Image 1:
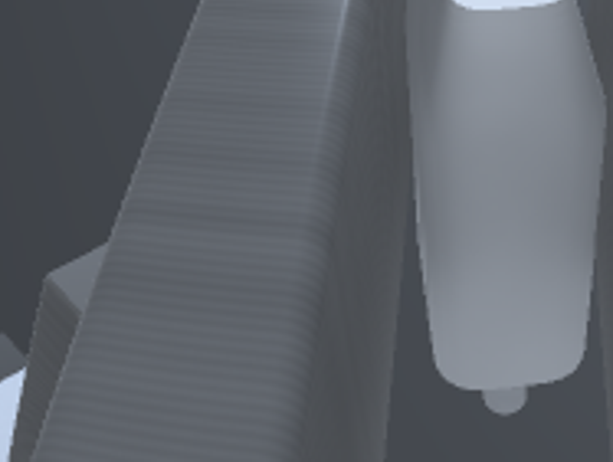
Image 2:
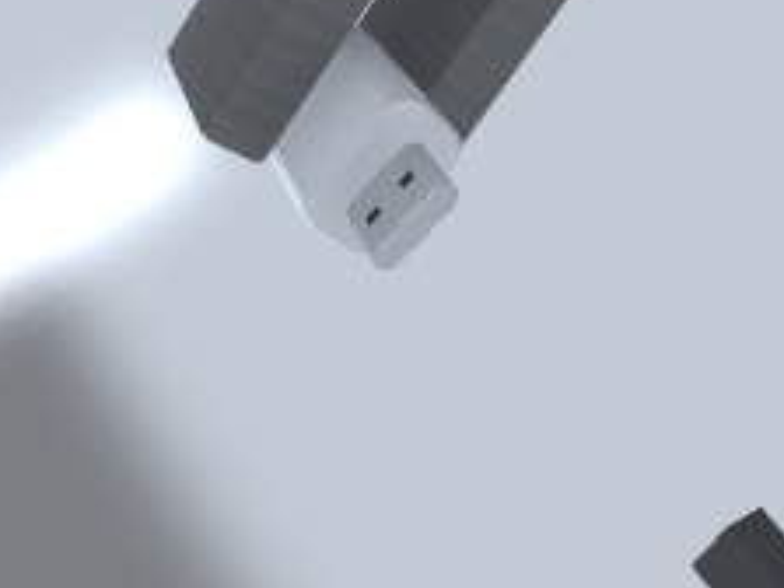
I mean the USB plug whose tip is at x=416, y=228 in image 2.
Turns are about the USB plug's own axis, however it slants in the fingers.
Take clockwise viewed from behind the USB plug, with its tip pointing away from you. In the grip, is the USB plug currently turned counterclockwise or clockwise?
Counterclockwise
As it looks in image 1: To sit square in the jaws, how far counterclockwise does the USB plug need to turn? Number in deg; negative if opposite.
-9
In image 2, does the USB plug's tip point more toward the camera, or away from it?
Toward
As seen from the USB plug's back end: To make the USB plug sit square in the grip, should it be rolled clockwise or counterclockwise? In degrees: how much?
Clockwise, 9°
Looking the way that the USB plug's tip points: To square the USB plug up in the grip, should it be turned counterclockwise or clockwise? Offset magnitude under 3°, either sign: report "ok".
Clockwise
